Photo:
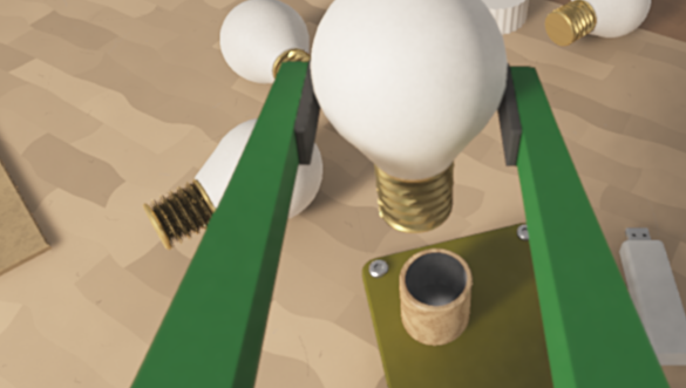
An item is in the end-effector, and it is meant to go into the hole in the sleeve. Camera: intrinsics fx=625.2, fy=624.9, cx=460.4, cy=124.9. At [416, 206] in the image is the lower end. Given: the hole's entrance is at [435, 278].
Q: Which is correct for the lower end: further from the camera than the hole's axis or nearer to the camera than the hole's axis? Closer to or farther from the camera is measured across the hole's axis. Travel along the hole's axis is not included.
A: Nearer

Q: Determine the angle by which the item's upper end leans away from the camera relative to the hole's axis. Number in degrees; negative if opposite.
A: +3
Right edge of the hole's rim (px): [467, 277]
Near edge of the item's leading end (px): [416, 233]
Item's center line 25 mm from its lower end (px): [412, 120]
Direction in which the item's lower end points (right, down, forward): [-0.02, 0.76, 0.65]
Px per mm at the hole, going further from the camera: 3.1
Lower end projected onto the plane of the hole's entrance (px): [418, 305]
